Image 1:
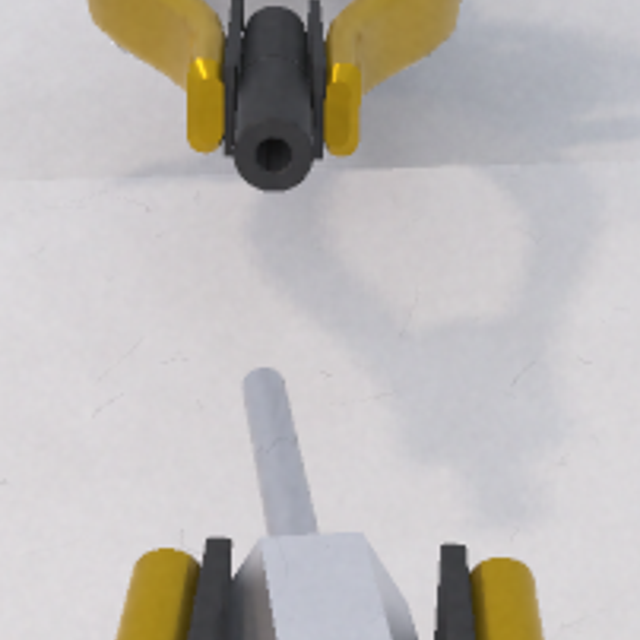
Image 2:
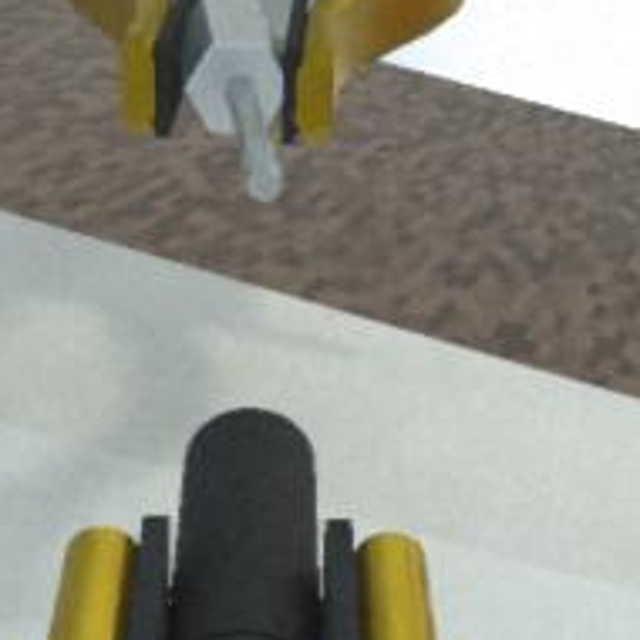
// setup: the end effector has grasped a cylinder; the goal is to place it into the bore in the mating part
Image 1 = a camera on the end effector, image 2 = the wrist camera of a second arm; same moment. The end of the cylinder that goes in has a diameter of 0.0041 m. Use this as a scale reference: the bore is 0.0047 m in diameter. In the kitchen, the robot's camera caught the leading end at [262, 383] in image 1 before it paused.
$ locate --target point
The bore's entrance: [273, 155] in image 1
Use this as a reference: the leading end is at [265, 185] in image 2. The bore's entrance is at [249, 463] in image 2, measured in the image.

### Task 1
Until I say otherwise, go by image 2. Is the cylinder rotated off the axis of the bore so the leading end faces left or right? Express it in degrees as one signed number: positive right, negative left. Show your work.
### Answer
Leading end at [265, 185]
50 mm back along its center line: [232, 58]
If it were straight, that would be at [268, 57]
The difference has a component of 36.6 px left
At about 7.11 px/mm, that's 36.6 / 7.11 = 5.1 mm
Its back end leans asin(5.1 / 50) = 6° that way, so its leading end points right
Answer: +6
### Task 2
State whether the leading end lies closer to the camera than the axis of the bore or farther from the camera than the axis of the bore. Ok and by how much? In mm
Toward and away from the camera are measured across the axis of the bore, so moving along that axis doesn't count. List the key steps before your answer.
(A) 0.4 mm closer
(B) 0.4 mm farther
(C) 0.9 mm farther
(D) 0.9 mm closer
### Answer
Image 2: leading end at [265, 185], bore at [249, 463]
Image 1: leading end at [262, 383], bore at [273, 155]
Let g be the gap along the axis, d the offset away from image 2's camera, and s the offset to the right in image 2
s ≈ 0.7 mm
In image 2 it looks 31.1 mm out along the axis: 0.51 g - 0.86 d = 31.1
In image 1 it looks 21.4 mm out along the axis: 0.33 g + 0.95 d - 0.01 s = 21.4
Solving: g = 62.4 mm, d = 0.9 mm
Answer: C
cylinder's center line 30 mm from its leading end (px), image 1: [298, 562]
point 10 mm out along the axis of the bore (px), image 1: [273, 181]
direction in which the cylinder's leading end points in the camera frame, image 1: [-0.21, -0.36, 0.91]
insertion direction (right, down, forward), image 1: [-0.11, -0.35, 0.93]
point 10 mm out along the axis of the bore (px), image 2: [251, 402]
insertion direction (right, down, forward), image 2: [0.05, 0.34, -0.94]
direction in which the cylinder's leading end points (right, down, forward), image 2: [0.15, 0.33, -0.93]
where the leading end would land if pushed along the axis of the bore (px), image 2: [258, 474]
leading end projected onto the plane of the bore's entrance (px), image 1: [267, 162]
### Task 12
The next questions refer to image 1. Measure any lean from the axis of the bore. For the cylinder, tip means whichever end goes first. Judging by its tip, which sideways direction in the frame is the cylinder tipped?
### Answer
Left
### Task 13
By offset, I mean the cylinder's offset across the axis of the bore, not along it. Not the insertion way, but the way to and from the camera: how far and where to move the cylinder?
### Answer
0.9 mm closer to the camera
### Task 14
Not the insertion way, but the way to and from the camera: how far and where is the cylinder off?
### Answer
0.9 mm too far from the camera
